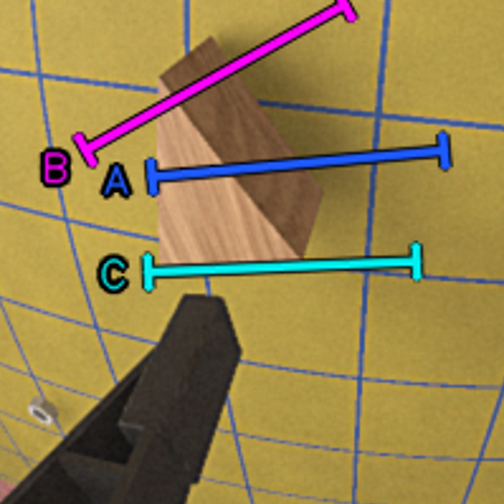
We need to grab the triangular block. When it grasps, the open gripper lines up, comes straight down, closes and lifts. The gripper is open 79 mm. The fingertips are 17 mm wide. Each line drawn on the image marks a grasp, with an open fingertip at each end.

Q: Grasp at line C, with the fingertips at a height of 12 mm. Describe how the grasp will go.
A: The fingers miss it, and close on air.
